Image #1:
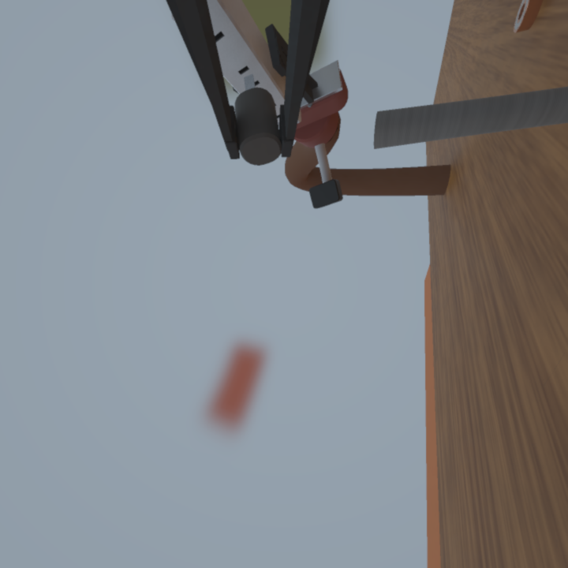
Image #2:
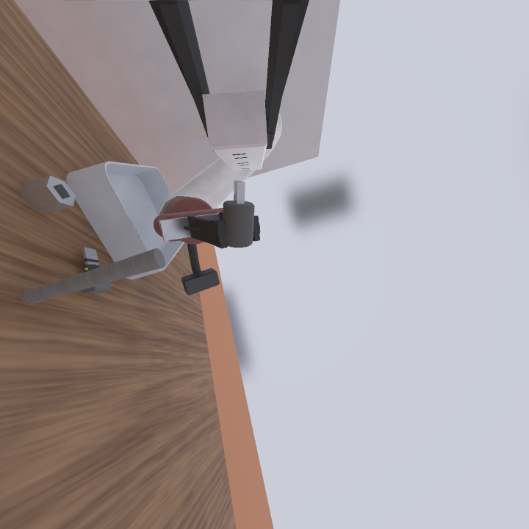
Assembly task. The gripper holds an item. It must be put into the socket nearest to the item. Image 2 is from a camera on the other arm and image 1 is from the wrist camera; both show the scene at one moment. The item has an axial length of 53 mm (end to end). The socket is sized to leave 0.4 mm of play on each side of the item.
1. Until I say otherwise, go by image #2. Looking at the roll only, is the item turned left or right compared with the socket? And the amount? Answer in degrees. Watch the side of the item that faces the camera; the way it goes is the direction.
15° right
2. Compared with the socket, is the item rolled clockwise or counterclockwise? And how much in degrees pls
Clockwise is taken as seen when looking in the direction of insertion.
15° clockwise
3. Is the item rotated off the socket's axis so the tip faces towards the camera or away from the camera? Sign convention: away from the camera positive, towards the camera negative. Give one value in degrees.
-8
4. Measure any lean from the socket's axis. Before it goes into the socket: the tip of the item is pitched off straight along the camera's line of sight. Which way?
Toward the lens
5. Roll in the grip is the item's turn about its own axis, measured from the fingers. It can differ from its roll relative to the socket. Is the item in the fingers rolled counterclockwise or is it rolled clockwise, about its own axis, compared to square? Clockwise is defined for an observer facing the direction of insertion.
counterclockwise
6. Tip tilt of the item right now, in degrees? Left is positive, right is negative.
-8°
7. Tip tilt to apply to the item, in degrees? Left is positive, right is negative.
+8°
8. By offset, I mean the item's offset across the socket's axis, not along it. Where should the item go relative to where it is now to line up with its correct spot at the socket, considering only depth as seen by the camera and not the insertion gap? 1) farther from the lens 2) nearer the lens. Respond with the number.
2
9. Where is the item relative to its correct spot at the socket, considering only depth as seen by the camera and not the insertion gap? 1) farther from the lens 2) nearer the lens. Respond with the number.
1
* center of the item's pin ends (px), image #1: [252, 85]
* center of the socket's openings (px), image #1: [249, 77]
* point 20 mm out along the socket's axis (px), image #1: [251, 105]
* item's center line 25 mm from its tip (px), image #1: [256, 115]
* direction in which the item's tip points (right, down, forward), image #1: [-0.14, -0.97, 0.20]
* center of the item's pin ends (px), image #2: [239, 181]
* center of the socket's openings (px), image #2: [243, 164]
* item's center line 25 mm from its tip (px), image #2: [238, 212]
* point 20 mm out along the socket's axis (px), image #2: [246, 191]
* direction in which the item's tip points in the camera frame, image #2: [0.08, -0.90, -0.43]
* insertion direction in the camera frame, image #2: [-0.07, -0.94, -0.32]
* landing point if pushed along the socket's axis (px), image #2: [237, 165]
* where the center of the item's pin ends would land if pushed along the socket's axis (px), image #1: [251, 69]
